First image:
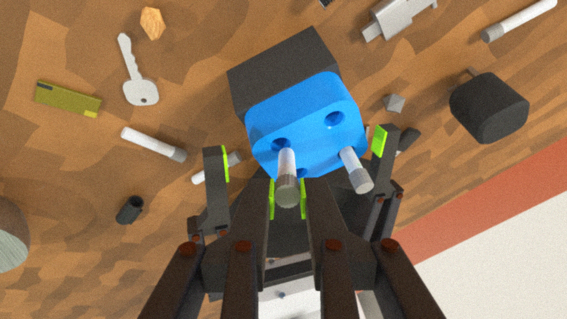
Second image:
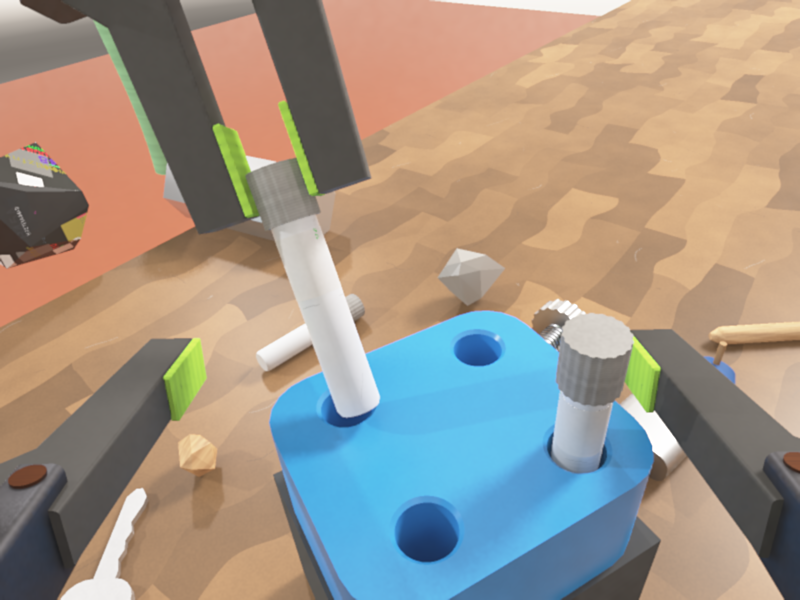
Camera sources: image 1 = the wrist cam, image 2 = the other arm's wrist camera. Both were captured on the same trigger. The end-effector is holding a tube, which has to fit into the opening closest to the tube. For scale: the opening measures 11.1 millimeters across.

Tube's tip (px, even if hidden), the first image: (286, 154)
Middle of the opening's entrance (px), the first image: (280, 145)
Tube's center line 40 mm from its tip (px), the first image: (287, 185)
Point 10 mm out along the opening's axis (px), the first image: (284, 158)
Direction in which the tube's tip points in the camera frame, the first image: [0.00, -0.37, 0.93]
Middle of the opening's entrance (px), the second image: (346, 404)
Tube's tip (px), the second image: (360, 407)
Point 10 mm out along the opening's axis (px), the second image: (340, 370)
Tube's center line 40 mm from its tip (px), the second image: (291, 217)
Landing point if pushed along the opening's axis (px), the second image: (361, 419)
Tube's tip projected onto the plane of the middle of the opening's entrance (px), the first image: (285, 150)

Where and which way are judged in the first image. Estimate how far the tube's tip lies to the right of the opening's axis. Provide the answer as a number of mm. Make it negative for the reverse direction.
1.9

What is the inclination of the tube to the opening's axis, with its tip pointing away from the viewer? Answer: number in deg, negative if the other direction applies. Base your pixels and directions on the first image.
31

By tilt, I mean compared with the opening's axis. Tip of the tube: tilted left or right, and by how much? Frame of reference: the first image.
Right by 6°

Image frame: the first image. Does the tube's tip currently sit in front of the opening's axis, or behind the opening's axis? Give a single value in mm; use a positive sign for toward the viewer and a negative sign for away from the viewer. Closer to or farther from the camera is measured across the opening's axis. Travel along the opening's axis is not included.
-5.1

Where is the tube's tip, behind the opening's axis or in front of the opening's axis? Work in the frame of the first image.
Behind

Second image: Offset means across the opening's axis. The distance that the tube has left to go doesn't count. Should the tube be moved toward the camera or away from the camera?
away from the camera

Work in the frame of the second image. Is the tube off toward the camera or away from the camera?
toward the camera
